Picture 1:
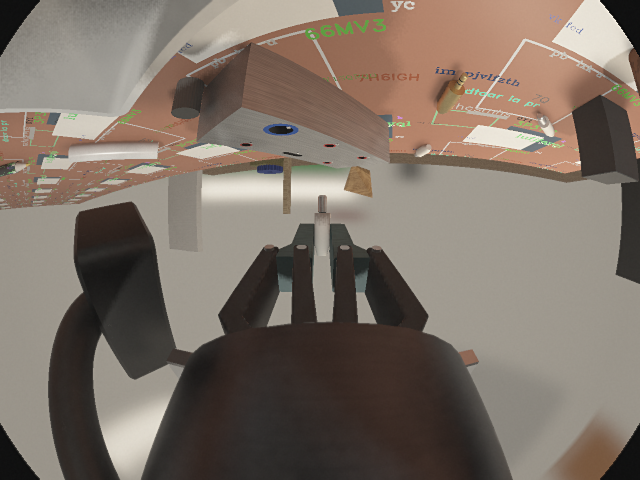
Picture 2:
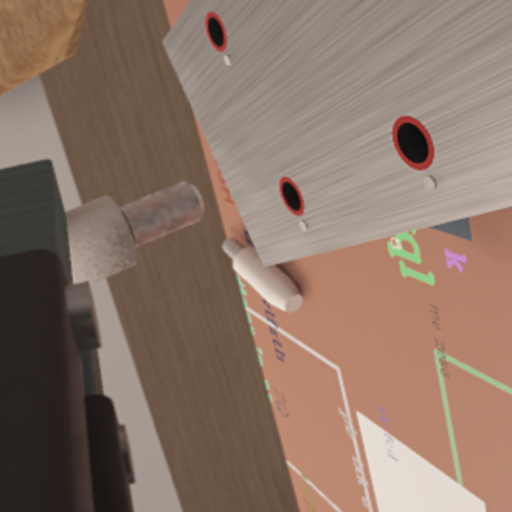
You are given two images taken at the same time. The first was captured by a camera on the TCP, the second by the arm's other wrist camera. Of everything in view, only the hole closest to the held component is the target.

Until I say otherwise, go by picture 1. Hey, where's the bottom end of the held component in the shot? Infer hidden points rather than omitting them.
[322, 195]

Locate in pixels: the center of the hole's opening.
[329, 145]

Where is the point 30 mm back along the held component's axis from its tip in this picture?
[322, 243]

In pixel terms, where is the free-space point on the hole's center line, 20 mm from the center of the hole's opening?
[329, 176]

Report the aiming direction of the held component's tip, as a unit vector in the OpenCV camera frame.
[0.01, -0.99, -0.12]

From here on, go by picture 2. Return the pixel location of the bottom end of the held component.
[196, 198]

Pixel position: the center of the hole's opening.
[412, 143]

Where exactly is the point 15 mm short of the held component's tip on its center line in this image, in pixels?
[91, 242]

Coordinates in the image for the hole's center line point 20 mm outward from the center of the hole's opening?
[282, 197]

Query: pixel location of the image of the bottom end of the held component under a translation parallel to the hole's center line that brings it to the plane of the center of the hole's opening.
[404, 112]

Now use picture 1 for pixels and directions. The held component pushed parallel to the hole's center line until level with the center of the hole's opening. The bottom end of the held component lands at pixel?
[323, 146]

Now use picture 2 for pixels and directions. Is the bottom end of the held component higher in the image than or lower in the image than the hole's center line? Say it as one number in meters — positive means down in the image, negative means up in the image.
-0.004

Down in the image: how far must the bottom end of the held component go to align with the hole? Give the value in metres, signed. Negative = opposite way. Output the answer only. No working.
0.004

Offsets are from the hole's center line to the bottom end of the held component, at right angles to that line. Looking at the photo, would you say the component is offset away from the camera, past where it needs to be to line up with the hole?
No
